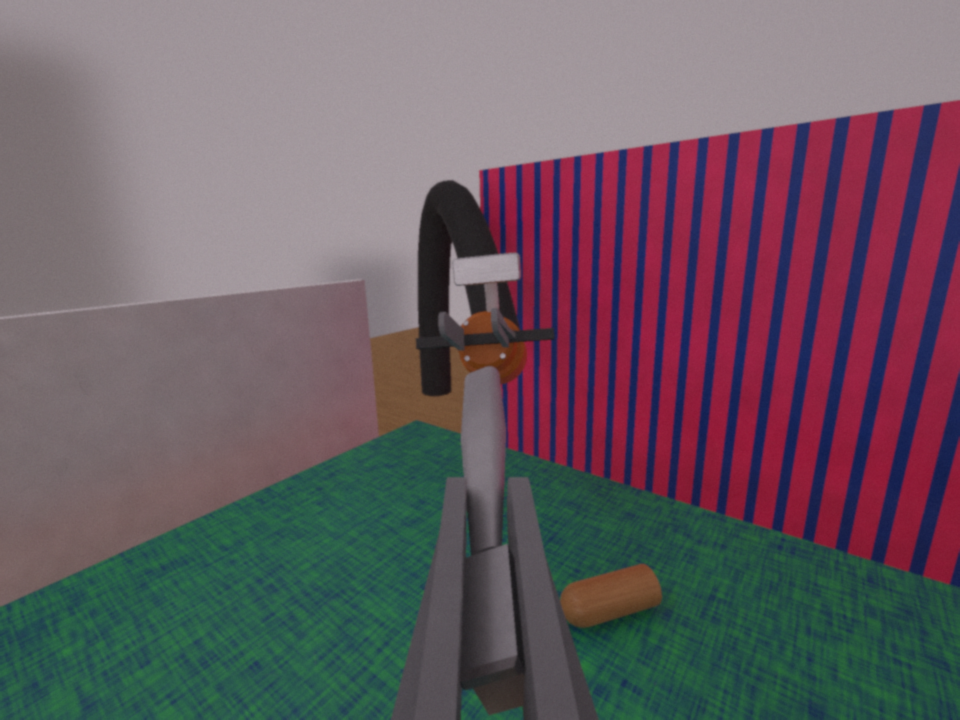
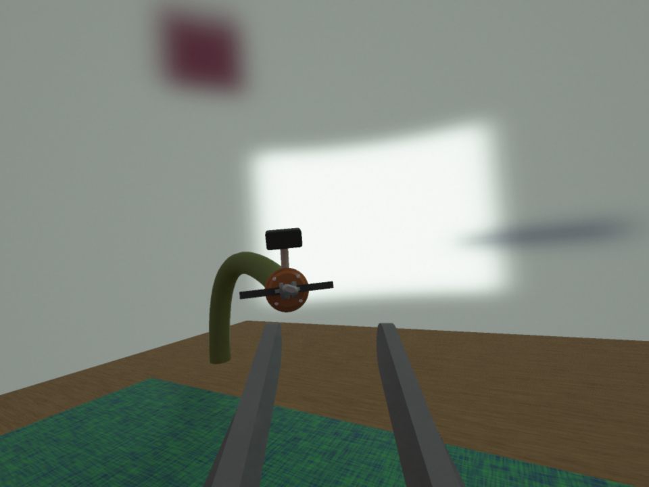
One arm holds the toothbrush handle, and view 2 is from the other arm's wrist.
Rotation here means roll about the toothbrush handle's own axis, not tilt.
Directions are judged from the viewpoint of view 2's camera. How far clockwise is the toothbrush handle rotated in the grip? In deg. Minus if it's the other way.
23
